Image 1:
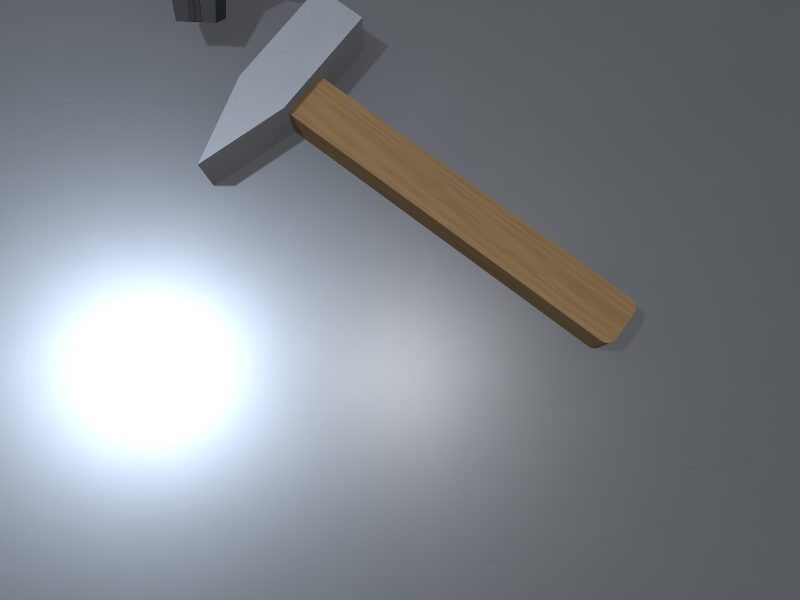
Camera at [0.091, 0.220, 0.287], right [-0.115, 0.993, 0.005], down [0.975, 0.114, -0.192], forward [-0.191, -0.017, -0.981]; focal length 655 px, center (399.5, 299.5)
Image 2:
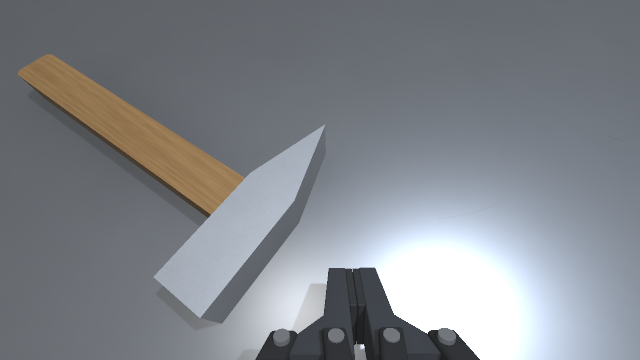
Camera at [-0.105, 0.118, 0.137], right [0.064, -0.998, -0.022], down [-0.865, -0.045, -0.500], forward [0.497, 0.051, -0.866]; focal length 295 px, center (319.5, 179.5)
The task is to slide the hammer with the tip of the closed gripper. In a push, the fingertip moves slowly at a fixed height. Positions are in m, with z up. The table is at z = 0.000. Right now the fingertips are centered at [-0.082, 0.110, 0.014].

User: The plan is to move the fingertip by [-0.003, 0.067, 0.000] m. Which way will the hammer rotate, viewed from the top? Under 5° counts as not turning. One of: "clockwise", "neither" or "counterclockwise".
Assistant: clockwise

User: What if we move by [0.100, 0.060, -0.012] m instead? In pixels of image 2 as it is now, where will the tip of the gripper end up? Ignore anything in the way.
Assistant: [253, 112]

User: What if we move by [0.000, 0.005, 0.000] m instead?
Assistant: [338, 285]

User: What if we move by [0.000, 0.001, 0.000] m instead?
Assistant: [348, 286]

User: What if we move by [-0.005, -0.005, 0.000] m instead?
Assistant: [364, 300]
